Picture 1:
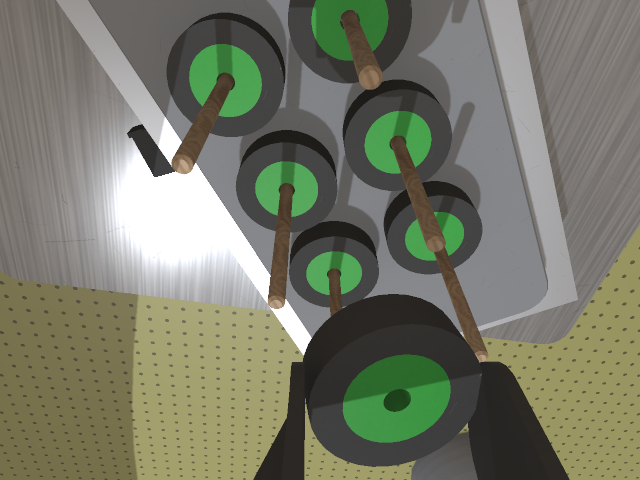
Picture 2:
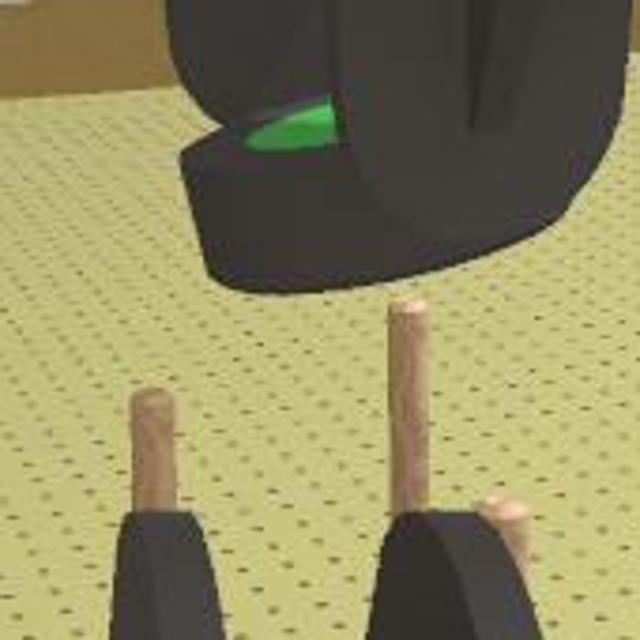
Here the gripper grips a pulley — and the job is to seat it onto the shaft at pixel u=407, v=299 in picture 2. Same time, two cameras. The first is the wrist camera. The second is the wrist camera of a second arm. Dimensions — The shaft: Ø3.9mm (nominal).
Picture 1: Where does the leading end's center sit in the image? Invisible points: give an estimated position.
(380, 362)
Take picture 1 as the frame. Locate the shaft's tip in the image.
(481, 358)
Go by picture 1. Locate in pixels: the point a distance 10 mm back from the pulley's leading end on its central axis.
(396, 398)
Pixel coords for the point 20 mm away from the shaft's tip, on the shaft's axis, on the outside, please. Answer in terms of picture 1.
(510, 434)
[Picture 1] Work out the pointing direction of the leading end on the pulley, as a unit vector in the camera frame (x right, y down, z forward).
[-0.15, -0.39, 0.91]
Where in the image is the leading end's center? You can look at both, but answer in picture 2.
(390, 238)
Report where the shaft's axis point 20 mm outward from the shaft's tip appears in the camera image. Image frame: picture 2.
(405, 96)
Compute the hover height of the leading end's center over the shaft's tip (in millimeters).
14.7
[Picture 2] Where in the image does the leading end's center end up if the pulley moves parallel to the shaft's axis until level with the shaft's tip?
(392, 408)
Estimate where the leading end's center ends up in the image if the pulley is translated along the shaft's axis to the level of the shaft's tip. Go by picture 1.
(372, 310)
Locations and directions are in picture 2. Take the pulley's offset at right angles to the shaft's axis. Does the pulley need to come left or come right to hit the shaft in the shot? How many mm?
Right, 1.5 mm
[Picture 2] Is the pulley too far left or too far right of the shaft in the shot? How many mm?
Left, 1.5 mm
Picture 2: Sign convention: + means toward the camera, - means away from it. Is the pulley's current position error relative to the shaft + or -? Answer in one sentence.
The error is +.
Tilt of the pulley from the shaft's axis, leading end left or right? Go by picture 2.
Right
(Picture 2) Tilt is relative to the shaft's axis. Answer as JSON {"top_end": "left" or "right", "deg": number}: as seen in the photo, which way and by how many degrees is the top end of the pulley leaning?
{"top_end": "left", "deg": 13}
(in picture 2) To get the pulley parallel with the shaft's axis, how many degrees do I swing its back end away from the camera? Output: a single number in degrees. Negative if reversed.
-2
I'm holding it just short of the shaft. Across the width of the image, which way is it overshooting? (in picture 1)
To the left.
